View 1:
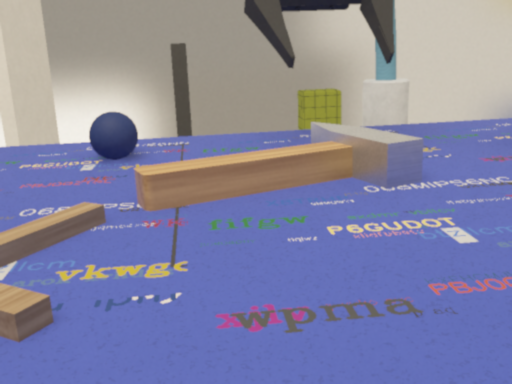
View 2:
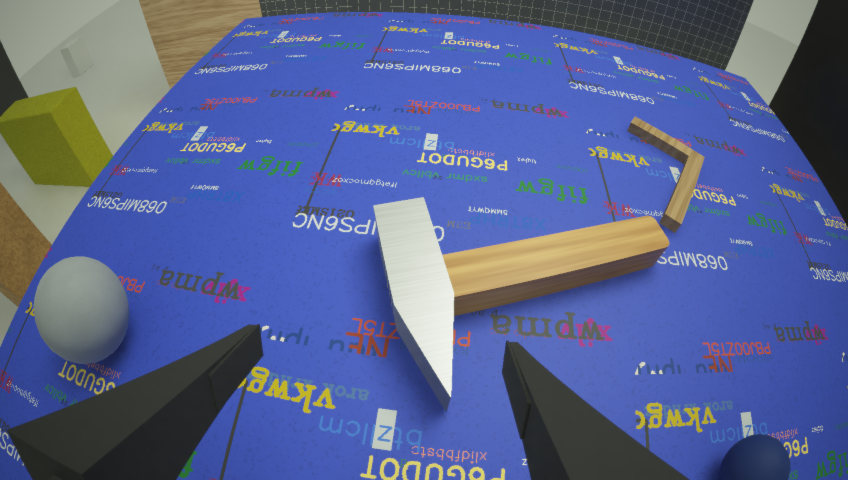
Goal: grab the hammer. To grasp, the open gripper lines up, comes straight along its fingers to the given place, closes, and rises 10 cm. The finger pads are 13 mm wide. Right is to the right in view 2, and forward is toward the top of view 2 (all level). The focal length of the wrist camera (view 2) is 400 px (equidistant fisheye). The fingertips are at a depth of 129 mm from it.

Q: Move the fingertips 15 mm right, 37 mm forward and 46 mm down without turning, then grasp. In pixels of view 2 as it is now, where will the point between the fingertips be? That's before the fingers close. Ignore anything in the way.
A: (421, 314)

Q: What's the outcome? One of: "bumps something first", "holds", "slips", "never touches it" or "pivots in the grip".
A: slips

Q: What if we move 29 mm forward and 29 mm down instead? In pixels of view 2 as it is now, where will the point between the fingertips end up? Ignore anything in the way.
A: (387, 315)
